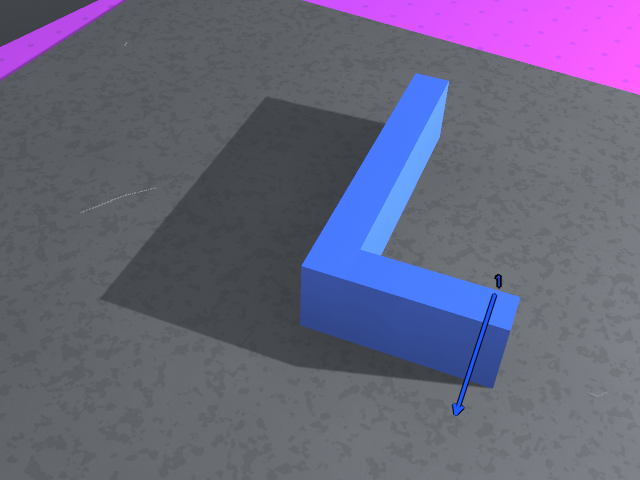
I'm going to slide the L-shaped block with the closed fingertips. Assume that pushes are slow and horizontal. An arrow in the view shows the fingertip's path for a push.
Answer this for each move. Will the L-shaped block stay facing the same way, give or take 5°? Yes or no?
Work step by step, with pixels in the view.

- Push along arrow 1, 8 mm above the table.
Center of mass: [393, 224]
Path: [494, 295] to [455, 413]
Looking along the push, its line passes 41 mm left of the center of mass.
Pushing on the left turns it clockwise.
Answer: No
